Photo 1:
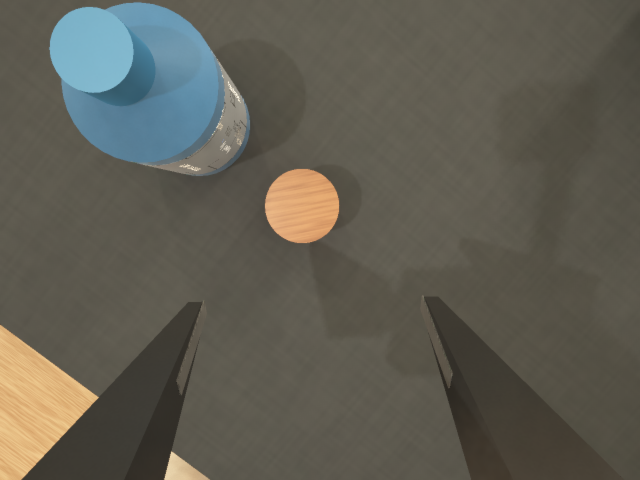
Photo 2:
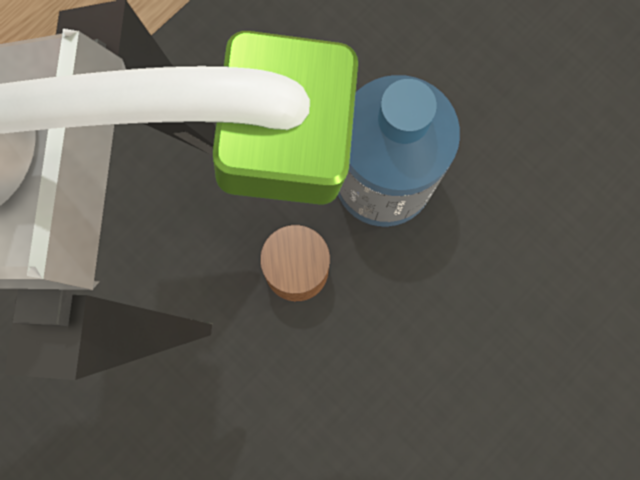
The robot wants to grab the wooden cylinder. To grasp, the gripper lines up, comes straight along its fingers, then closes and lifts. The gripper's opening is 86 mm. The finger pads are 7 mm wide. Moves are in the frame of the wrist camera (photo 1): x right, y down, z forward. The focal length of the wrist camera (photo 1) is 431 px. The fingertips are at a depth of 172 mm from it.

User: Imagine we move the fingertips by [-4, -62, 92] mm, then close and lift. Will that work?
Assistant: Yes

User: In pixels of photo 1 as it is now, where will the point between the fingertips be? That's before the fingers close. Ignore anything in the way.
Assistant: [309, 180]
